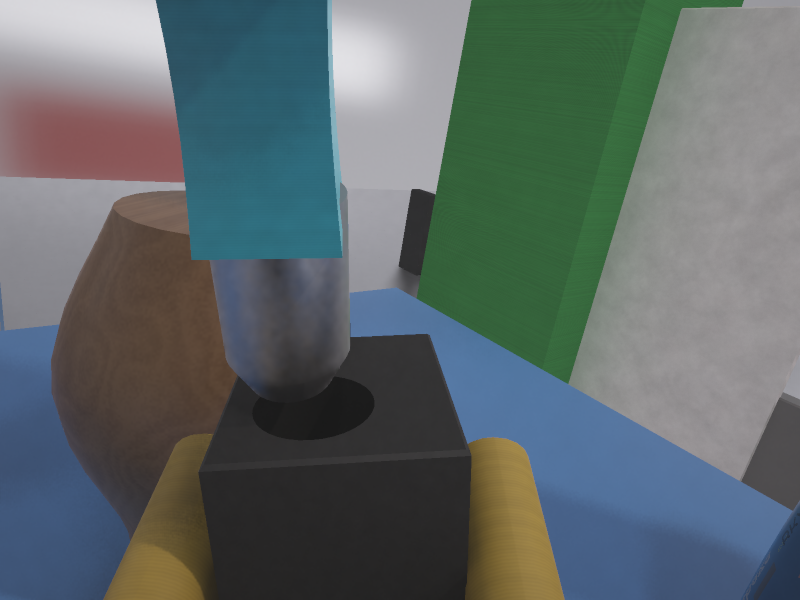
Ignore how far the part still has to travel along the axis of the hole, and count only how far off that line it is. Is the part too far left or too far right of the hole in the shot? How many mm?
Left, 2 mm
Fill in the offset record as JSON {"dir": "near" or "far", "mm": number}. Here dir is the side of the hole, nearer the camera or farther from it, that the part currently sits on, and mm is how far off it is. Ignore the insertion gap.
{"dir": "far", "mm": 1}
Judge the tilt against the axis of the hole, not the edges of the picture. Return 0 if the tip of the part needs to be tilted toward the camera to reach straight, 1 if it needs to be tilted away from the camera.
0
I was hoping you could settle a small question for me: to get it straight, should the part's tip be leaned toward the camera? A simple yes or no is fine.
Yes
